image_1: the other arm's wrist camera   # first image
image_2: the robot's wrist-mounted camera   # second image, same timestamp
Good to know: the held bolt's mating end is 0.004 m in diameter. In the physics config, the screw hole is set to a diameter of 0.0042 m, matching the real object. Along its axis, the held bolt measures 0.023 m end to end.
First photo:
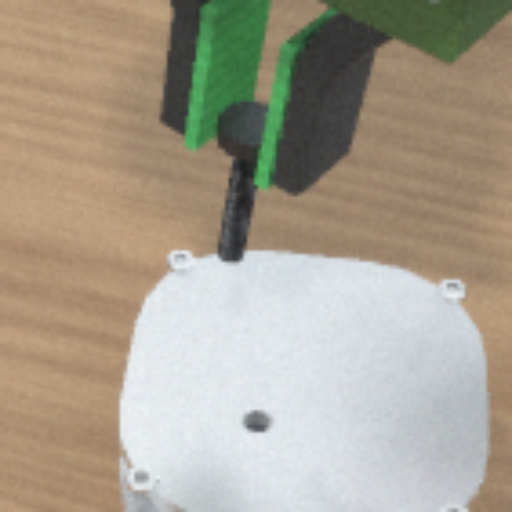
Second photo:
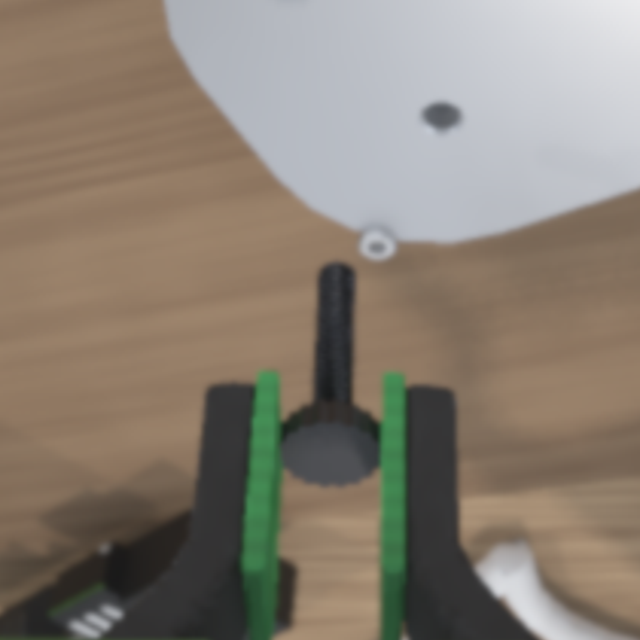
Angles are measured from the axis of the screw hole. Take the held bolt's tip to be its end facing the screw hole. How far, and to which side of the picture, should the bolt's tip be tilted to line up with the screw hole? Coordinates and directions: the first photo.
4° to the right
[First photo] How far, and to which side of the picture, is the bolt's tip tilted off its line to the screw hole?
4° to the left
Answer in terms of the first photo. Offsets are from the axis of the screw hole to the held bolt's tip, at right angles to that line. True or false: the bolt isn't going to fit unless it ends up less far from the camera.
True
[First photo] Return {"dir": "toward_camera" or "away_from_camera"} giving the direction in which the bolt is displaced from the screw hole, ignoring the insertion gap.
{"dir": "away_from_camera"}
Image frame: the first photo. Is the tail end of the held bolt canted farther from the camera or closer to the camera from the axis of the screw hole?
farther
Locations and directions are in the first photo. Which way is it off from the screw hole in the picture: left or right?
Left
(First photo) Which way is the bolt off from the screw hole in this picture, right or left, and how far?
Left, 6.6 mm
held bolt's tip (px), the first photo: (230, 255)
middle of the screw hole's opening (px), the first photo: (257, 419)
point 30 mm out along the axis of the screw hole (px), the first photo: (274, 286)
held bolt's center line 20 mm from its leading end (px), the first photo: (250, 143)
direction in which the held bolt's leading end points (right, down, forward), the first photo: [-0.08, 0.64, 0.77]
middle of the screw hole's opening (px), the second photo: (441, 118)
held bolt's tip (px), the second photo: (337, 274)
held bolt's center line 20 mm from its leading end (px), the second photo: (331, 427)
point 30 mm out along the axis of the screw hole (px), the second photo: (433, 325)
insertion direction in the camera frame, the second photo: [0.05, -0.79, 0.61]
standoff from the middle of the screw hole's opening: 27.0 mm
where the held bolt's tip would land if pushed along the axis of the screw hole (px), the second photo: (353, 90)
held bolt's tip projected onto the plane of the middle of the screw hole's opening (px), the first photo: (220, 375)
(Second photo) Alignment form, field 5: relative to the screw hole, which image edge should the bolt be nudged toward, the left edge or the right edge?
Right edge
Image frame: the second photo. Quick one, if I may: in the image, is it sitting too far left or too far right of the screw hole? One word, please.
left
